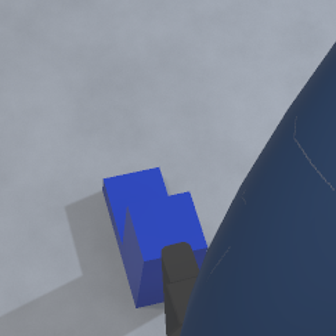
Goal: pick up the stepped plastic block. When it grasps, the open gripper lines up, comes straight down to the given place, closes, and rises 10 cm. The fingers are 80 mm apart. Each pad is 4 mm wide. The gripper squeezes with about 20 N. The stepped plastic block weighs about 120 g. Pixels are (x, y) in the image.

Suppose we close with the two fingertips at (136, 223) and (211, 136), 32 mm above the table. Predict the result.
A finger hits the stepped plastic block on the way in.
